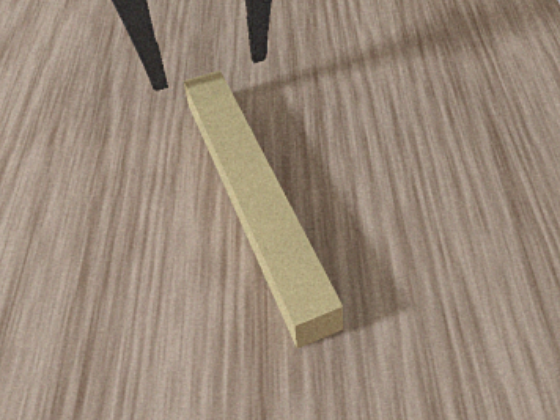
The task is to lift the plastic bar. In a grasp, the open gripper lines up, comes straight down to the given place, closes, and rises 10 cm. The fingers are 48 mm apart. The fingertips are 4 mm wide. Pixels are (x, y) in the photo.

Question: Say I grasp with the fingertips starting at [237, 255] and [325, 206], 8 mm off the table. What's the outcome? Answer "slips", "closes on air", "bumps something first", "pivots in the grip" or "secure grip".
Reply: secure grip
